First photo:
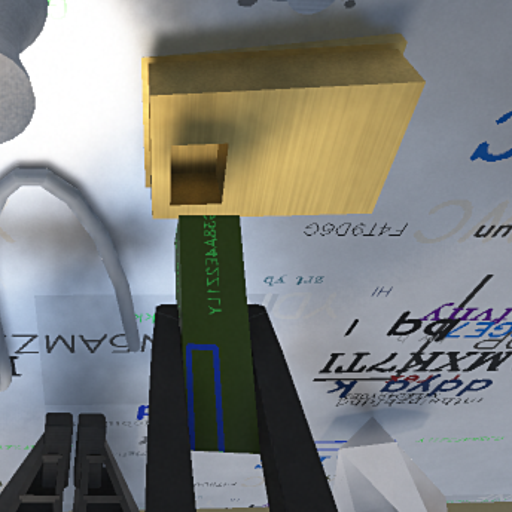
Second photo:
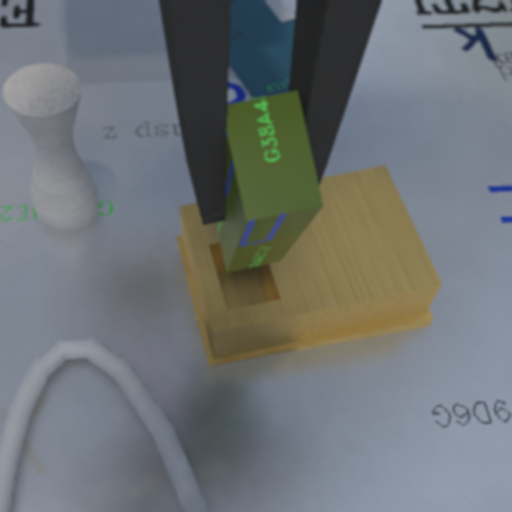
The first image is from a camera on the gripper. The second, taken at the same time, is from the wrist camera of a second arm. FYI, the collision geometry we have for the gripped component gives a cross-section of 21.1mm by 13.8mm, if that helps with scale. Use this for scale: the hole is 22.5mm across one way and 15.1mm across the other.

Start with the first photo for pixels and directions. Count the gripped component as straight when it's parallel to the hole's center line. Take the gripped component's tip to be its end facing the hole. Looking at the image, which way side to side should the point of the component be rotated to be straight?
Left
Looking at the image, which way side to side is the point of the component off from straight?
Right
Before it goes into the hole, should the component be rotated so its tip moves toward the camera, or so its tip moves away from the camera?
It should be rotated so its tip moves away from the camera.
